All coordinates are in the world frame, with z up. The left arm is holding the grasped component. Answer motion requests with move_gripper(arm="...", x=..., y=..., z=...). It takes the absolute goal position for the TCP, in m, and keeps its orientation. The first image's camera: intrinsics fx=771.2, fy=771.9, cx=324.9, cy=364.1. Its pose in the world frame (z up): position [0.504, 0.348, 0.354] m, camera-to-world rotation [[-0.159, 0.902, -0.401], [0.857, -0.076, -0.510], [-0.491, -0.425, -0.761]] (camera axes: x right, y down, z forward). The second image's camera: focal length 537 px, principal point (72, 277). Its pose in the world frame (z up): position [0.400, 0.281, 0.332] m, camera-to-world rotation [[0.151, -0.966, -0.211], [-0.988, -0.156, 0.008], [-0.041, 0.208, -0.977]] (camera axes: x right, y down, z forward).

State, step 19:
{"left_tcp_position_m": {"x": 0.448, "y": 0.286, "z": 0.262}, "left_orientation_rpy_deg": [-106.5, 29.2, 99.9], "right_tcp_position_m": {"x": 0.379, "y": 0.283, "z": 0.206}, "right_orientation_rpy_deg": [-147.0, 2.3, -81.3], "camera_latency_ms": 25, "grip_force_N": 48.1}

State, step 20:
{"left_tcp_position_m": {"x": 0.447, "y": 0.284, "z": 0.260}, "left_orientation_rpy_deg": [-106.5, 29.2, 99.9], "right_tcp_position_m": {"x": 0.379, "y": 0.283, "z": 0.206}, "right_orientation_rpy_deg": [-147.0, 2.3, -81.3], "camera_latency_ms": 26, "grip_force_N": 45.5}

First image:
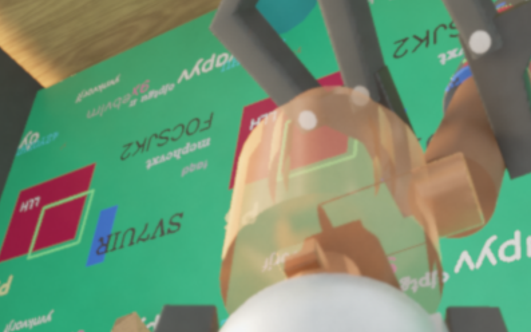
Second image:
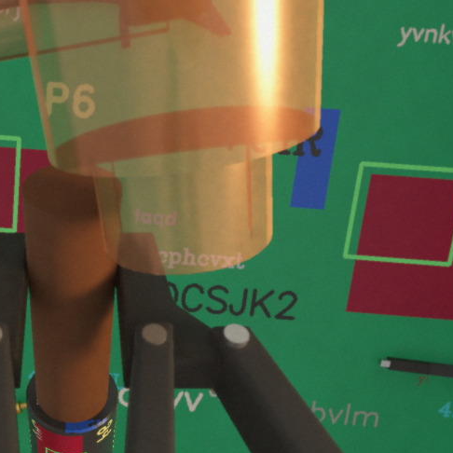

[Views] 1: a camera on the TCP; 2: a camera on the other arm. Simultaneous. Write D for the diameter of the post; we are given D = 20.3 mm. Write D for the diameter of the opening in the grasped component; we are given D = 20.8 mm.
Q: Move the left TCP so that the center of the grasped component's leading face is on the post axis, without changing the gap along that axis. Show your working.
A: Now at {"x": 0.447, "y": 0.284, "z": 0.260}
Move by {"x": 0.008, "y": 0.021, "z": -0.019}
x: 0.447 + 0.008 = 0.455
y: 0.284 + 0.021 = 0.305
z: 0.260 - 0.019 = 0.241
Answer: move_gripper(arm="left", x=0.455, y=0.305, z=0.241)
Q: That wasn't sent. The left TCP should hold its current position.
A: move_gripper(arm="left", x=0.447, y=0.284, z=0.260)
